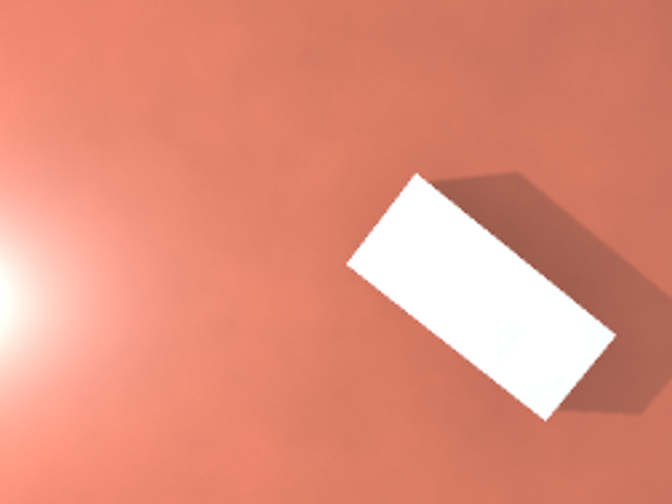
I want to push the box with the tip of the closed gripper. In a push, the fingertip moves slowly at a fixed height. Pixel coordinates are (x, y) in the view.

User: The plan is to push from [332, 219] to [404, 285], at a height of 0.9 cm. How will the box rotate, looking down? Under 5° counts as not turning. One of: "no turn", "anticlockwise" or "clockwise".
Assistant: anticlockwise
